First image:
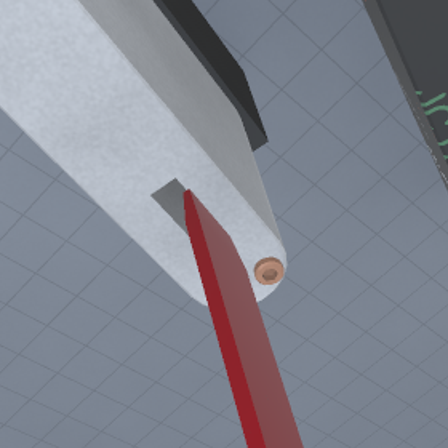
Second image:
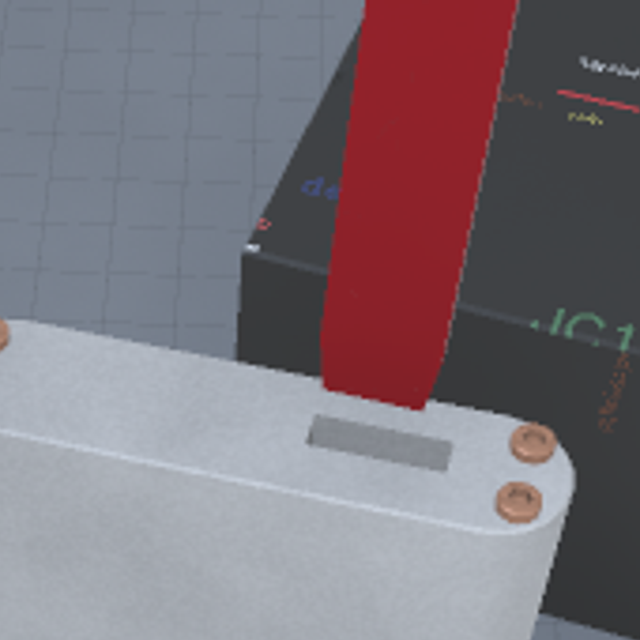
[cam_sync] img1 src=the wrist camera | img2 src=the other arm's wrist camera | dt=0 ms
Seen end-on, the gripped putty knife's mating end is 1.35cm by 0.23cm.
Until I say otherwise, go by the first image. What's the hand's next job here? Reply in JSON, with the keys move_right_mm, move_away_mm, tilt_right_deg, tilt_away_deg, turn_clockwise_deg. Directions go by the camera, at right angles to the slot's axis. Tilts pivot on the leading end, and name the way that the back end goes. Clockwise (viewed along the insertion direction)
{"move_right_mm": -2.3, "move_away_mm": 2.9, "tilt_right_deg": -1, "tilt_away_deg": 0, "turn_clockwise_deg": -1}
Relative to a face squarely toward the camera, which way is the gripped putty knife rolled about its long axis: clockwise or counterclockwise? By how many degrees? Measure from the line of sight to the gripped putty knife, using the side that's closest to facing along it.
20° counterclockwise
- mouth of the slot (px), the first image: (193, 219)
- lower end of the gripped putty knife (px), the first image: (207, 214)
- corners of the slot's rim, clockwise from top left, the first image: (150, 195), (175, 177), (233, 242), (209, 258)
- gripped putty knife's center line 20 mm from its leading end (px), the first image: (233, 300)
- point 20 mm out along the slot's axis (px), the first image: (214, 303)
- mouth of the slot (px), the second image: (379, 443)
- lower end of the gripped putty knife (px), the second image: (373, 397)
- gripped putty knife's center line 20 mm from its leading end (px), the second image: (398, 252)
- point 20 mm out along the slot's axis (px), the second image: (401, 304)
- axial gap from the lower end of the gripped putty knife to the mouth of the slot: 3.5 mm
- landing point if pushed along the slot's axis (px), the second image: (370, 419)
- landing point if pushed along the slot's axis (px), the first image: (203, 201)
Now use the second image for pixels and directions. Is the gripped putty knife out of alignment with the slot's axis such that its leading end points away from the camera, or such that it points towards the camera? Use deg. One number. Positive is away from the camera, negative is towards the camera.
-1
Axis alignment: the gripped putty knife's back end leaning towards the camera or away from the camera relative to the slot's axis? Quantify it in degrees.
1° away
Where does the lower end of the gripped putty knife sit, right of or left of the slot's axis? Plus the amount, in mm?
1.5 mm left
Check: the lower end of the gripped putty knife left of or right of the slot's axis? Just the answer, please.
left
